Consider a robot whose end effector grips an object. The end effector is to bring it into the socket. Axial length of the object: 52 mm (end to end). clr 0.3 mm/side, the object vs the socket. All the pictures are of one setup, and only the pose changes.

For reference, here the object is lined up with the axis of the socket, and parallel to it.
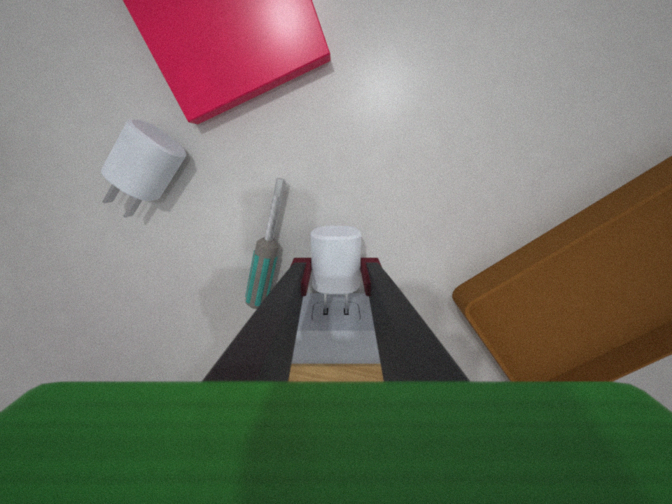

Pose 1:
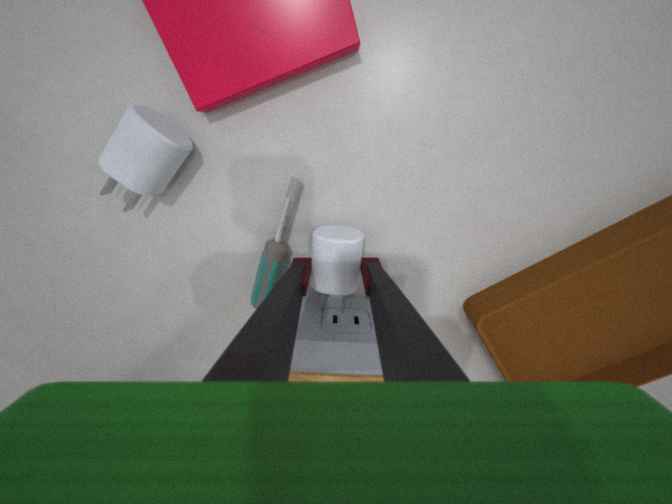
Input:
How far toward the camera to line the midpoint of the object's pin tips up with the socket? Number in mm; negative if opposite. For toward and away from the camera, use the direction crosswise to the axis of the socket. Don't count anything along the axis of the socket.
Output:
+8.5
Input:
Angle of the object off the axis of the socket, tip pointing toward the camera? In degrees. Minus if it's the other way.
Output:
-0.3
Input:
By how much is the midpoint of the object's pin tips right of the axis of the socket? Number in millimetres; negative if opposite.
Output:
-8.7

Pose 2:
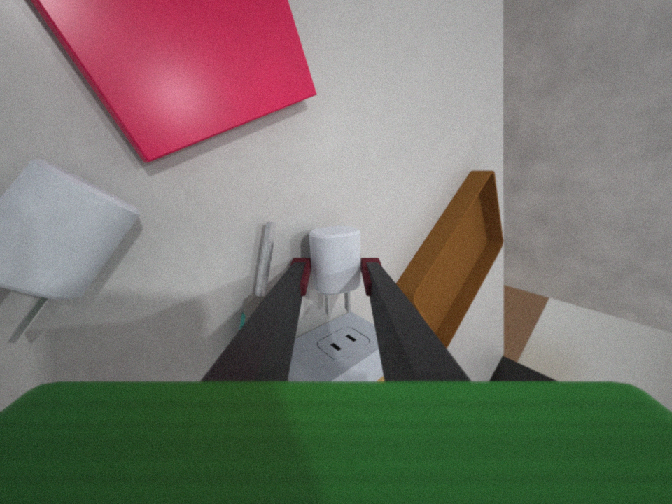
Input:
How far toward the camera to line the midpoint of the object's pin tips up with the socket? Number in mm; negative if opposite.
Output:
+3.7
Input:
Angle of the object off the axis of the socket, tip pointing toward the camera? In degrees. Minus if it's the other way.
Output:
+1.9
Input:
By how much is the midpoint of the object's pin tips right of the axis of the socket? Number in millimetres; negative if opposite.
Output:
-3.1

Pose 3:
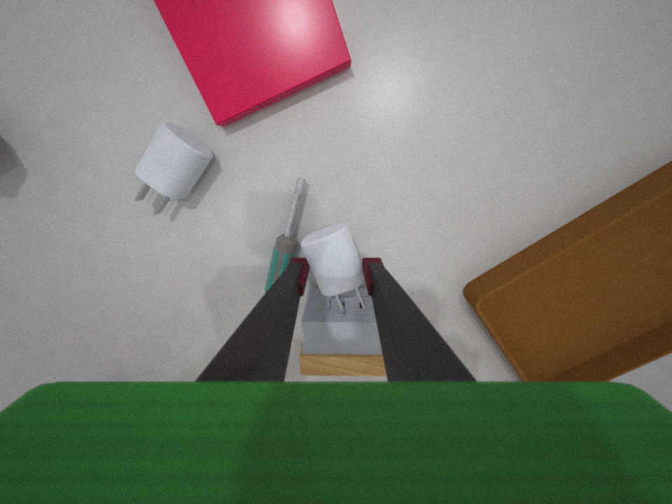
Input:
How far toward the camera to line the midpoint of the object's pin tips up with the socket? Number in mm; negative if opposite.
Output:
-9.2
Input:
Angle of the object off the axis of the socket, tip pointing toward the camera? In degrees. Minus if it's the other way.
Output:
+0.2
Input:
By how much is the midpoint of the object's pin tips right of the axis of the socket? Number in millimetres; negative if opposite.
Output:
+1.2

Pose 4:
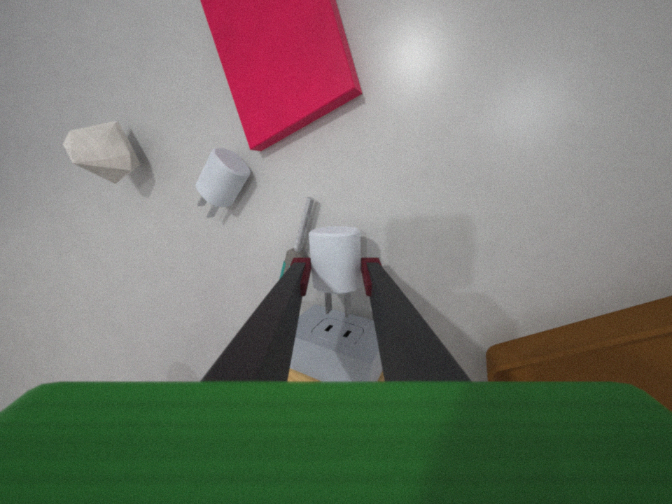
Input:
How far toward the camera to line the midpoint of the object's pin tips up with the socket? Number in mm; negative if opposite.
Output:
-0.2
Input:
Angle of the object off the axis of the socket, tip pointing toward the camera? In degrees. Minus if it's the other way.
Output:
+1.0
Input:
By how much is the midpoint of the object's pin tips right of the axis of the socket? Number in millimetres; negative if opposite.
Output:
-0.1

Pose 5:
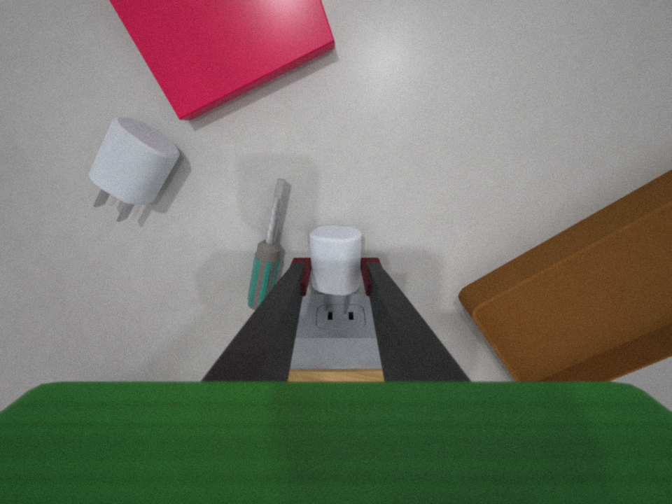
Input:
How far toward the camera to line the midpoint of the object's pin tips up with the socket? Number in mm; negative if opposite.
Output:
+5.2
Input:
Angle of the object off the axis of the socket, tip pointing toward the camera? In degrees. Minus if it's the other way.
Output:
+1.9
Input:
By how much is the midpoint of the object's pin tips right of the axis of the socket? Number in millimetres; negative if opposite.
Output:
-2.6
